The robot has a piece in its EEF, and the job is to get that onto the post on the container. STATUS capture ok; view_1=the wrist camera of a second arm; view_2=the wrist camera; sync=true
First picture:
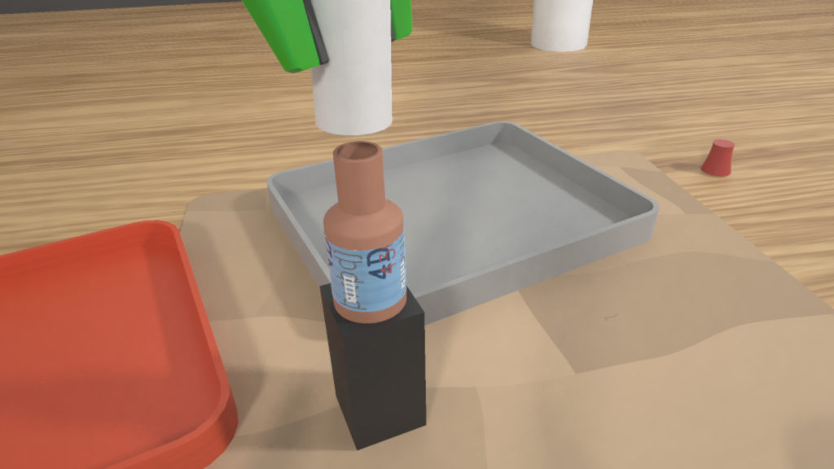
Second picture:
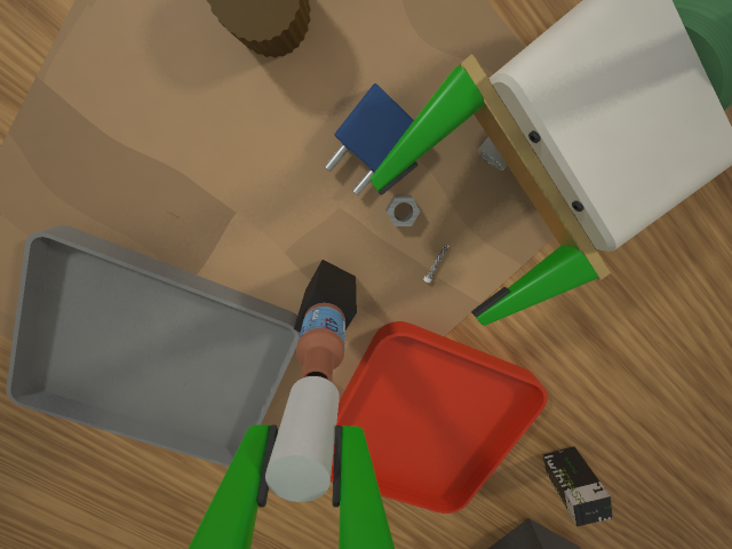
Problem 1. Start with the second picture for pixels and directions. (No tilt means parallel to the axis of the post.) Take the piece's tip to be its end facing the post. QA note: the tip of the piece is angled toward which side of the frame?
Right
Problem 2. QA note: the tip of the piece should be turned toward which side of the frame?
Left
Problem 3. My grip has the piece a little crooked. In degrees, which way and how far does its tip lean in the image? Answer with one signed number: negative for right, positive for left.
-2°
